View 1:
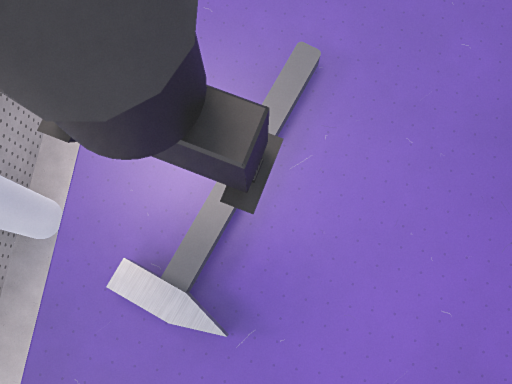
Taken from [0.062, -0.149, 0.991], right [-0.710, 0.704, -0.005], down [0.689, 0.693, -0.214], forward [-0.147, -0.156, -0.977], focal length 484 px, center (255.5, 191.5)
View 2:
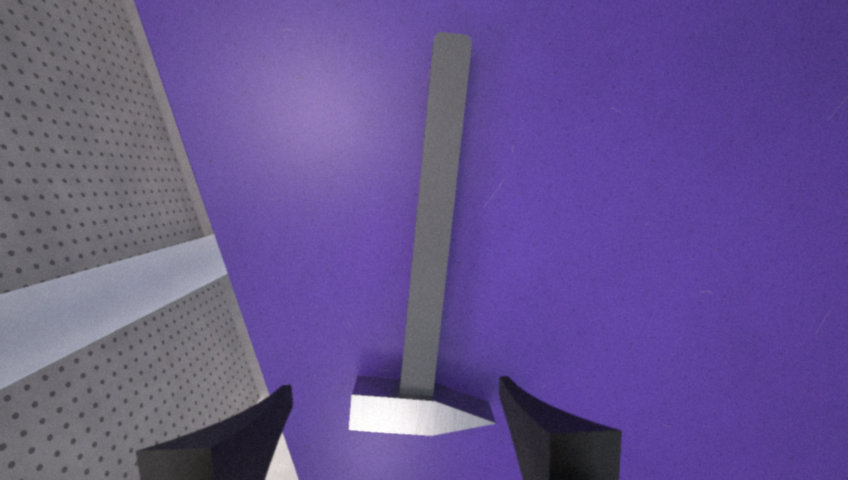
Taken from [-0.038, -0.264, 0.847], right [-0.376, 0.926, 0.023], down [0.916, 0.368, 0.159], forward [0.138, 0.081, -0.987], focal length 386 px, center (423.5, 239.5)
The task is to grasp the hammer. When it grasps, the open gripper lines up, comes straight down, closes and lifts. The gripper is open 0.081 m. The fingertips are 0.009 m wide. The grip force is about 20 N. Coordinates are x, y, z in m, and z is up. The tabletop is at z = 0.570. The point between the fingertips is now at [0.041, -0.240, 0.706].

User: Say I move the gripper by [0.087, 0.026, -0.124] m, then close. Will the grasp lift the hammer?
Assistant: No.

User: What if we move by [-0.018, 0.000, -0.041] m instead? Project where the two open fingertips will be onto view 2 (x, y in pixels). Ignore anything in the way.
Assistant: [330, 317] and [495, 311]

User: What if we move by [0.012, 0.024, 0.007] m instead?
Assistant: [336, 455] and [548, 446]
